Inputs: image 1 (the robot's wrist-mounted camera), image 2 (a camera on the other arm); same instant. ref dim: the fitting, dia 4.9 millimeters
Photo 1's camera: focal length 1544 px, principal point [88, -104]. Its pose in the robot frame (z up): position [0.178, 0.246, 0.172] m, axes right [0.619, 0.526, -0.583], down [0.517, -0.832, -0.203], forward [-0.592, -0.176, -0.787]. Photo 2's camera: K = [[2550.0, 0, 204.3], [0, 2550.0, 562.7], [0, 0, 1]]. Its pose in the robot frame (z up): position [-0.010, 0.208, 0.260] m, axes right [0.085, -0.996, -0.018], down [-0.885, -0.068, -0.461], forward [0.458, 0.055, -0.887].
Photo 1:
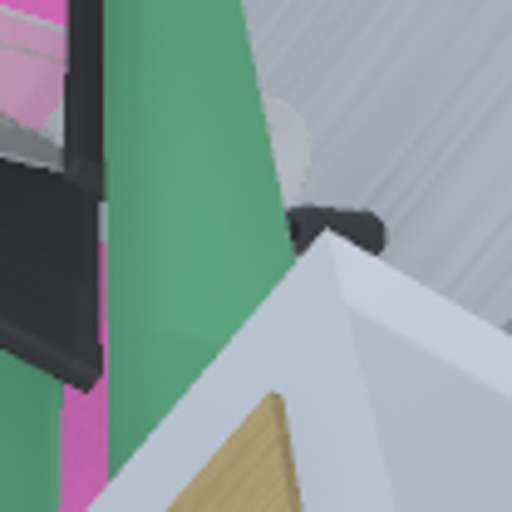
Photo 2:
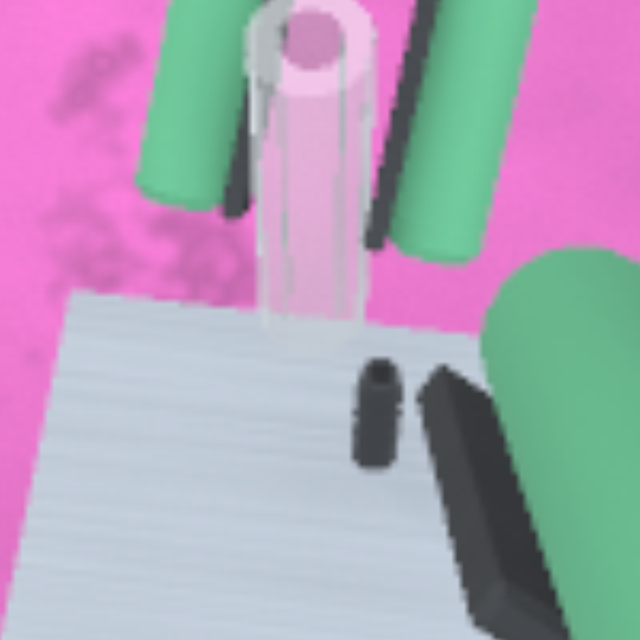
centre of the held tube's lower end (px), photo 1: [262, 156]
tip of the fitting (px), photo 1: [289, 230]
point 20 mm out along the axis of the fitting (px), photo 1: [168, 222]
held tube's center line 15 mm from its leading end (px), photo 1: [150, 124]
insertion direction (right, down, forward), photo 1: [0.58, 0.20, 0.79]
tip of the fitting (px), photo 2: [380, 374]
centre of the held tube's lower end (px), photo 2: [313, 308]
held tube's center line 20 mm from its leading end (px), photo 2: [312, 209]
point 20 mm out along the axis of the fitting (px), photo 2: [390, 259]
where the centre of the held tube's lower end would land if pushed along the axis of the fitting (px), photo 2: [310, 374]
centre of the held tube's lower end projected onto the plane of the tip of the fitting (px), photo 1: [327, 165]
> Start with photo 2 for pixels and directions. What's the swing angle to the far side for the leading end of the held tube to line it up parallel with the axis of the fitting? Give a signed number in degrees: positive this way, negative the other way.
-8
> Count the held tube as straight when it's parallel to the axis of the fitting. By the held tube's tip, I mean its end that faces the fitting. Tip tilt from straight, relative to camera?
8° away from the camera.
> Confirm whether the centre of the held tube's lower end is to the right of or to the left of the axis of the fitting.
left
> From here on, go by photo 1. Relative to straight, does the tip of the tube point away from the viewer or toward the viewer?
toward
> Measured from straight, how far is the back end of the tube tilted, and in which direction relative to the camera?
6°, away from the camera
